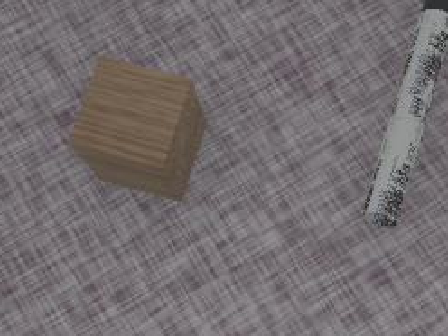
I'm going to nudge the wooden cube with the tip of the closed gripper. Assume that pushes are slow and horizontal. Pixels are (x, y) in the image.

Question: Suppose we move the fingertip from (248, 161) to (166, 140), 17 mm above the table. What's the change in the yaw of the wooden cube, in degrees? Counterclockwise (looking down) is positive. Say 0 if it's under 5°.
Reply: 0
